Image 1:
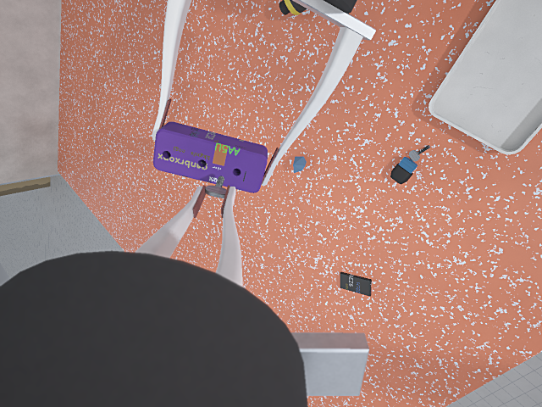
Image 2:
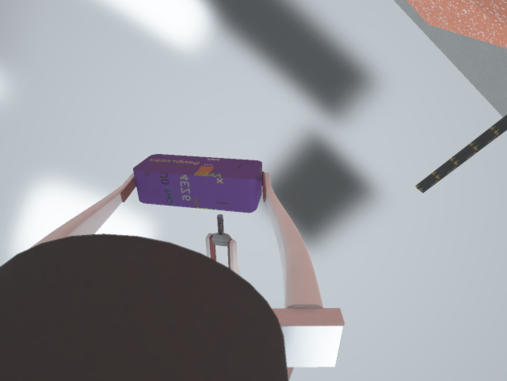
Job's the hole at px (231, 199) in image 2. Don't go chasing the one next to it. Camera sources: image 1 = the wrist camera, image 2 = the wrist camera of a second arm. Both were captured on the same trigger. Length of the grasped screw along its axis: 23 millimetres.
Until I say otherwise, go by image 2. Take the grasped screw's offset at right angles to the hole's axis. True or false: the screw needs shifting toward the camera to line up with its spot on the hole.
True
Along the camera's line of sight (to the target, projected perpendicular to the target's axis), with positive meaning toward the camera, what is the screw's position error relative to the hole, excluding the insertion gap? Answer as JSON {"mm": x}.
{"mm": -3.2}
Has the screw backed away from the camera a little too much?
Yes
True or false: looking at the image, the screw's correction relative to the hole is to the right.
True
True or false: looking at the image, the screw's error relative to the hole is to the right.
False
